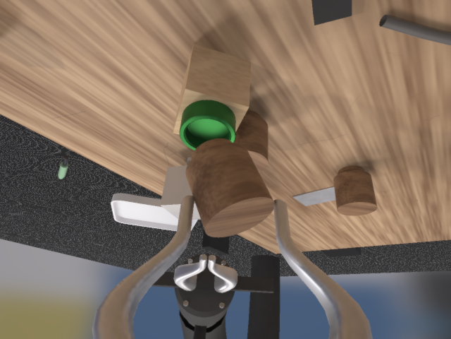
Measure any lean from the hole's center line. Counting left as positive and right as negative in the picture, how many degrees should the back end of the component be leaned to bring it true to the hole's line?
22°
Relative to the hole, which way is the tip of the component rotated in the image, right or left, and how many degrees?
Left, 22 degrees
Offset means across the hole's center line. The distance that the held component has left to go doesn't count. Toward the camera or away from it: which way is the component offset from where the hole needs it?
Toward
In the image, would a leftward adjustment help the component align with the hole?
Yes
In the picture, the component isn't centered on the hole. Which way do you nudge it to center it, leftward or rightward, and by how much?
Leftward, 4 mm
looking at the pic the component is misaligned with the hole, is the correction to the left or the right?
to the left
